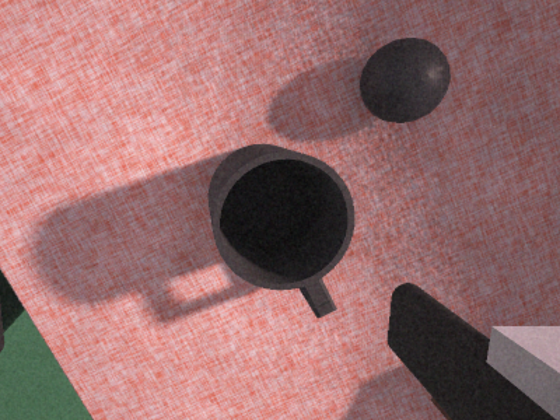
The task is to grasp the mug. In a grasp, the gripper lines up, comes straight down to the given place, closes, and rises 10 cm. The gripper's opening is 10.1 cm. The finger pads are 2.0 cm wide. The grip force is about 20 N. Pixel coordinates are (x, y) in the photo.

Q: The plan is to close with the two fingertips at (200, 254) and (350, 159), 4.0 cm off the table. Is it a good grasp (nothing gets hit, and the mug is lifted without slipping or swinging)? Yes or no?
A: Yes
